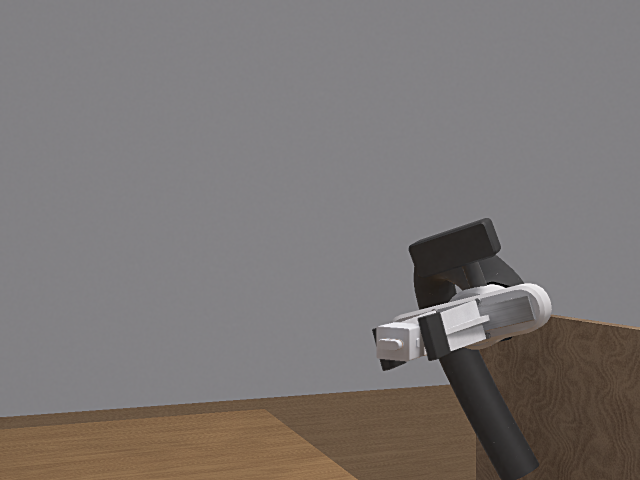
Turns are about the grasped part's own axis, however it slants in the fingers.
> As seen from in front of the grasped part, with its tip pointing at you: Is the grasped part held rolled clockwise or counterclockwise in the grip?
clockwise
